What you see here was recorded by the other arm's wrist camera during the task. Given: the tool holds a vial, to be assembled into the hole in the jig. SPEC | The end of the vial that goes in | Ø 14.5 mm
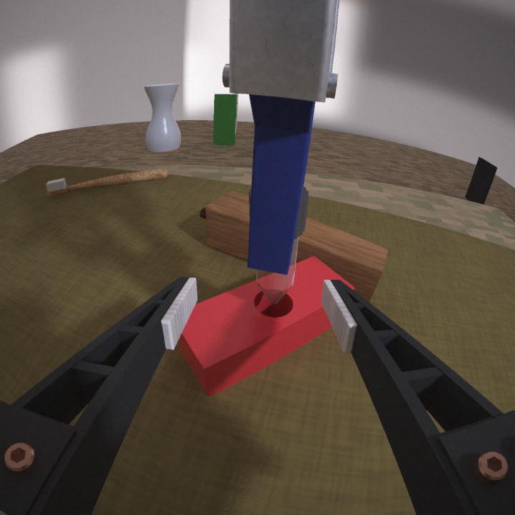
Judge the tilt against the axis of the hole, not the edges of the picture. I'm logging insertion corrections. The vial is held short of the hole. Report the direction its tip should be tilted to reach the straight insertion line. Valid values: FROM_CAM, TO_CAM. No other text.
TO_CAM
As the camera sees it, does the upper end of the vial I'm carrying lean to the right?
No
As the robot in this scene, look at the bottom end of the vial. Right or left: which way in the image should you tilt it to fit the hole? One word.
left
